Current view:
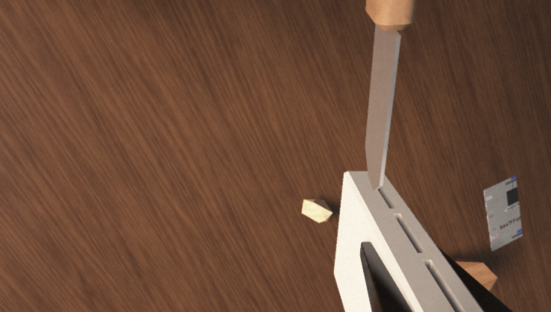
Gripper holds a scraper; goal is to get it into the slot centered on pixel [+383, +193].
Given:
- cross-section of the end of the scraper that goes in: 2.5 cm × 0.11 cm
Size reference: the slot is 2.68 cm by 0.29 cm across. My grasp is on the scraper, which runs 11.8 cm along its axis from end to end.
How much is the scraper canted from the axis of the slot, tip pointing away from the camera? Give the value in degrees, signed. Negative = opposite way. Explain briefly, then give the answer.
If it were straight, the scraper would be seen about 66° from end-on
It's seen about 55° from end-on
Its back end leans 66 - 55 = 11° toward the camera, so its tip points away from the camera
Final answer: +11
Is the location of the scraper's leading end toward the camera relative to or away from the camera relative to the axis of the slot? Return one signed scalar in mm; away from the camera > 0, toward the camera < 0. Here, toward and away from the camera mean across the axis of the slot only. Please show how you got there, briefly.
Tip at [371, 183], slot at [383, 193]
Gap along the axis ≈ 17.1 mm
Pushed straight in, it lands at [365, 225]
Its miss has a component of 33.6 px toward the camera
Scale that way ≈ 1.14 px/mm
Offset = 33.6 / 1.14 = 29.5 mm
Final answer: -29.5
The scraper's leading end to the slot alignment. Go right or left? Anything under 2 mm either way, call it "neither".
right
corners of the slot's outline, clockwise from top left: [371, 180], [378, 180], [396, 208], [389, 208]
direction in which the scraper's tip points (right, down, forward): [0.06, 0.82, 0.57]
